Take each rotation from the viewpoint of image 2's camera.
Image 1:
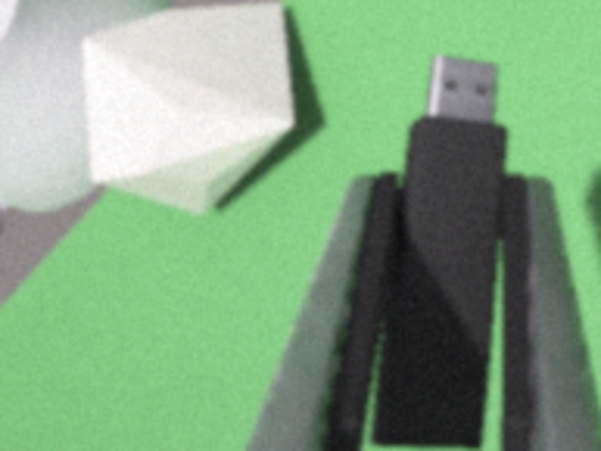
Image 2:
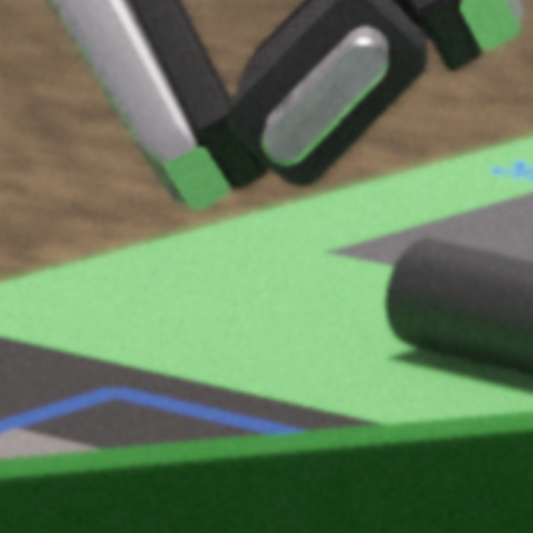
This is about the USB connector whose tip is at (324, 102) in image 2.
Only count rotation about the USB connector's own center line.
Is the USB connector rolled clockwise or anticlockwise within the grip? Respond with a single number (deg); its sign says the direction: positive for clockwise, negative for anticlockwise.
-17
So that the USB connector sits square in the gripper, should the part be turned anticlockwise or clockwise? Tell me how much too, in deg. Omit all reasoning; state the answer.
Clockwise, 17 degrees
